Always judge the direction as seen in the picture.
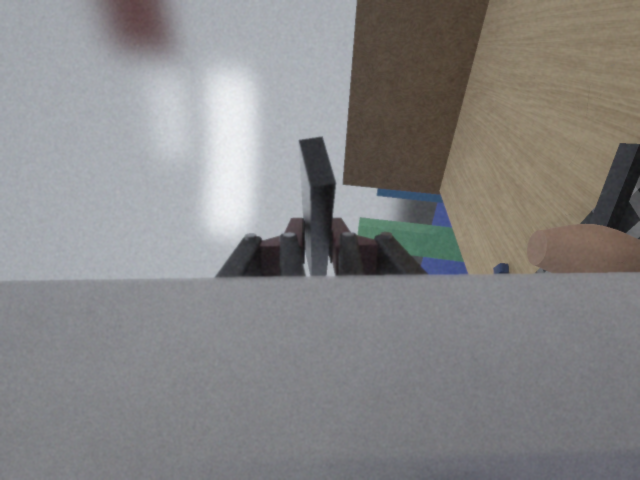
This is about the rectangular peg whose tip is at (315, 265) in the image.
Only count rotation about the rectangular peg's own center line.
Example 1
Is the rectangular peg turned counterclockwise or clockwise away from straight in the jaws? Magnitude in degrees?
11° counterclockwise

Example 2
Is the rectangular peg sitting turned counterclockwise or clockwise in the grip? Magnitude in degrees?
11° counterclockwise
